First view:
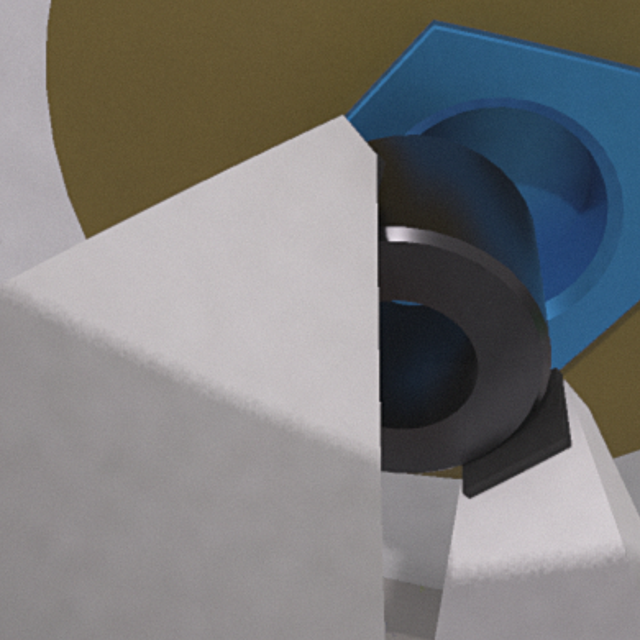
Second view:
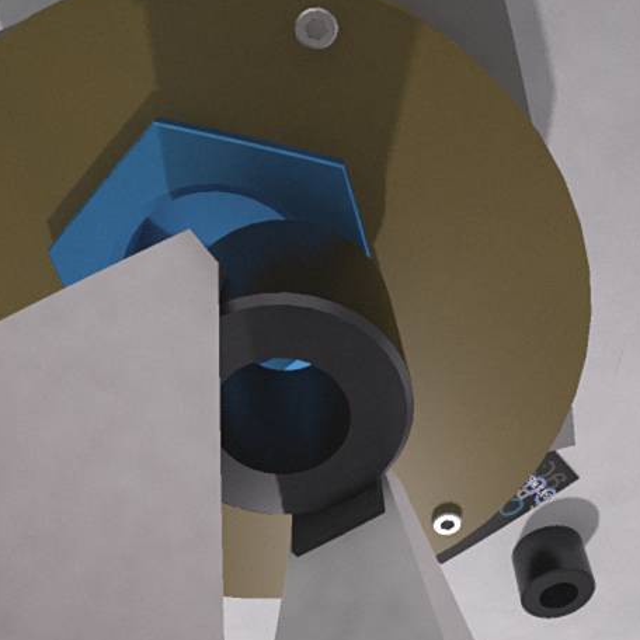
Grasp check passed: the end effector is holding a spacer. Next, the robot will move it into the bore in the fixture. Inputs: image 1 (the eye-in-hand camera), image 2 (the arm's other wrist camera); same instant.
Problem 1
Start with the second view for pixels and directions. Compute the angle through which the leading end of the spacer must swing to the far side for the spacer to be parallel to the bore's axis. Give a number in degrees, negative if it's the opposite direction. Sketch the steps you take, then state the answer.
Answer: If it were straight, the spacer would be seen about 29° from end-on
It's seen about 27° from end-on
Its rear end leans 29 - 27 = 2° to the near side, so its leading end points to the far side
Answer: -2

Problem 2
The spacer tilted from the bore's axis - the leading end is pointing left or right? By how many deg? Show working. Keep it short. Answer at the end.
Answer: Leading end at [284, 321]
20 mm back along its center line: [281, 389]
If it were straight, that would be at [274, 393]
The difference has a component of 6.1 px right
At about 7.47 px/mm, that's 6.1 / 7.47 = 0.8 mm
Its rear end leans asin(0.8 / 20) = 2° that way, so its leading end points left
Answer: left, 2°
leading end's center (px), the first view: [412, 250]
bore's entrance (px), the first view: [496, 222]
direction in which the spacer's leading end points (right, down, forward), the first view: [0.04, -0.46, 0.89]
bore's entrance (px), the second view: [216, 291]
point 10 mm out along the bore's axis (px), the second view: [206, 319]
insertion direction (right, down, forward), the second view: [0.09, -0.48, 0.87]
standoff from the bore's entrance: 9.5 mm
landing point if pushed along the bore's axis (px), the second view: [288, 294]
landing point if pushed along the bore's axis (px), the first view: [413, 221]

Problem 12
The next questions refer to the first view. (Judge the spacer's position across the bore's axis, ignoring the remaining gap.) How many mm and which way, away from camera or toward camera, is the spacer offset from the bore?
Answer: 1.2 mm toward the camera.

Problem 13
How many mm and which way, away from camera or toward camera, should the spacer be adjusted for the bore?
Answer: 1.2 mm away from the camera.
